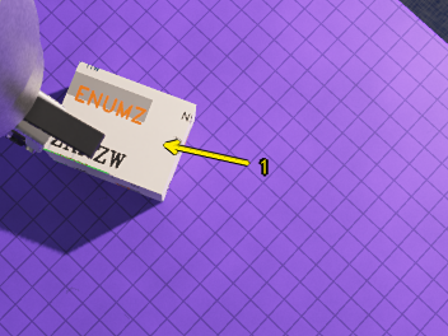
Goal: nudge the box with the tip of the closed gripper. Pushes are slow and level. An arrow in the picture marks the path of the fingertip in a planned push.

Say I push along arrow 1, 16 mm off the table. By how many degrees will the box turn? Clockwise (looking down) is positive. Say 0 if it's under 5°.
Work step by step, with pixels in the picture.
The push goes from [247, 163] to [166, 145].
In the picture, it goes mostly left.
The center of mass is at [122, 133].
The push's line passes through the center of mass.
Pushing left, through the center of mass, slides it with almost no turn.
Answer: 0
